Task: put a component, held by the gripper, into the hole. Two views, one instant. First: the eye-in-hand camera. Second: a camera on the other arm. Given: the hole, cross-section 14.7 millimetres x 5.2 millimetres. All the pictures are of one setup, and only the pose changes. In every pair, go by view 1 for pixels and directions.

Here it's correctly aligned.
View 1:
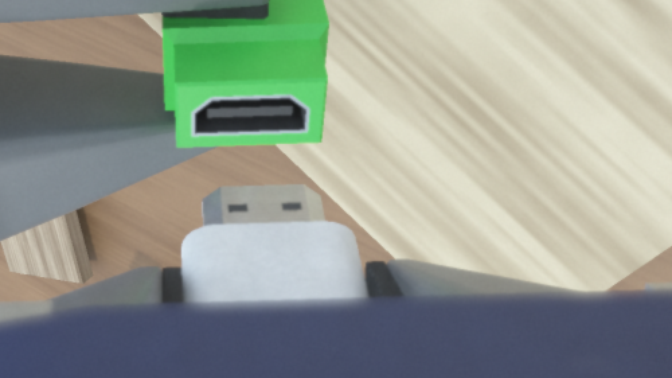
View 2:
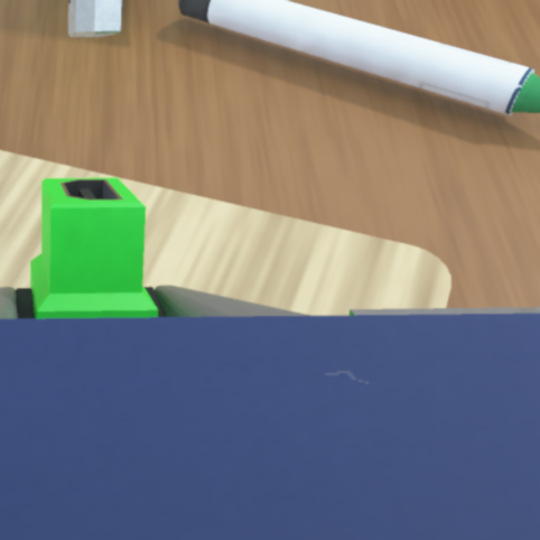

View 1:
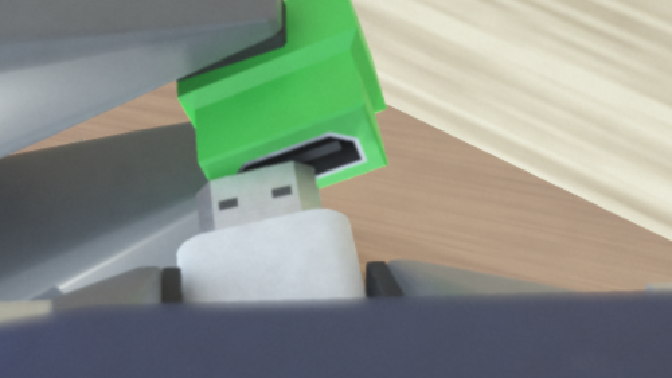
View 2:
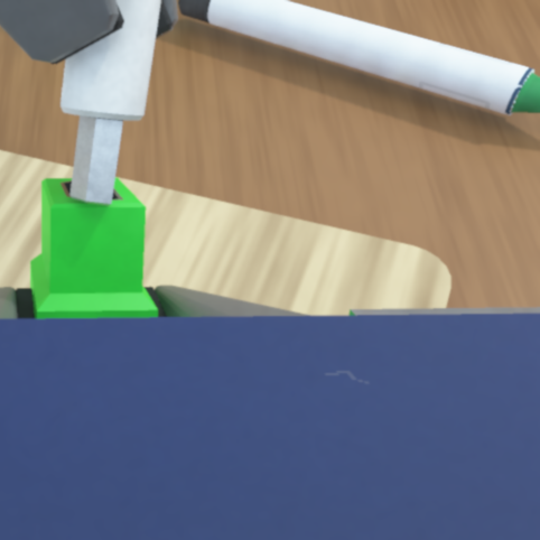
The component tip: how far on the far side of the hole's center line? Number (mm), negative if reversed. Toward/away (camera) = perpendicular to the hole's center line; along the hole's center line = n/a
1.1
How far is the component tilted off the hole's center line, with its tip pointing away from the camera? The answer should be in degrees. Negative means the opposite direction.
-6.3
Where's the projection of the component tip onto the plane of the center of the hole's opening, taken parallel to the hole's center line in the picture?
(254, 179)
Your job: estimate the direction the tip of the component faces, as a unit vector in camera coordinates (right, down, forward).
[-0.05, -0.81, 0.58]
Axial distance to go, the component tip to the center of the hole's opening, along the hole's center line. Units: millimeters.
0.4 mm

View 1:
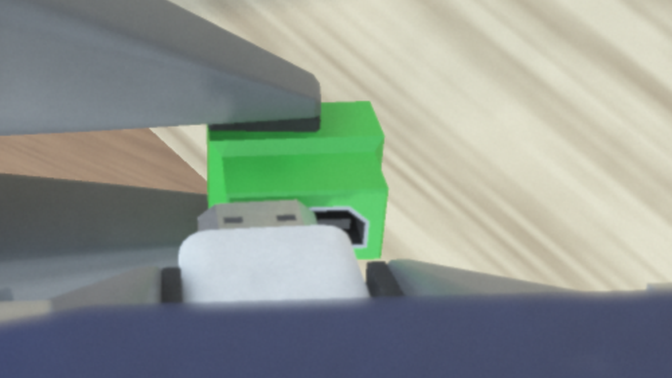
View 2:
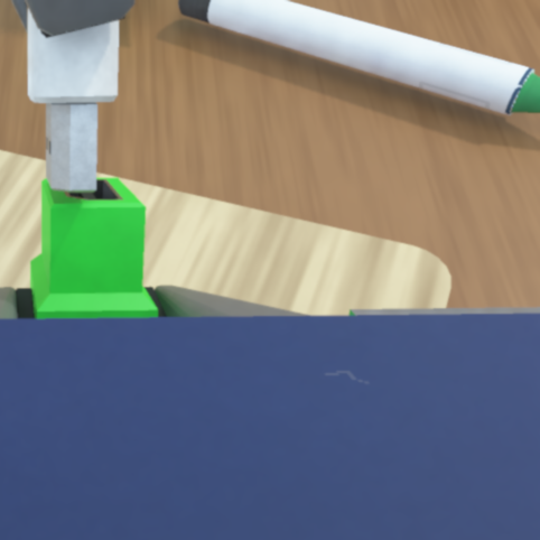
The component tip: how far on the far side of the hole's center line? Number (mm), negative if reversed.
-4.1
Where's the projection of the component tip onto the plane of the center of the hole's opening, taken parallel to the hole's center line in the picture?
(254, 210)
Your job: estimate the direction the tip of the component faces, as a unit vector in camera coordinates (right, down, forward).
[-0.02, -0.56, 0.83]
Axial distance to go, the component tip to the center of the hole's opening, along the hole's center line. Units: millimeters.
1.6 mm
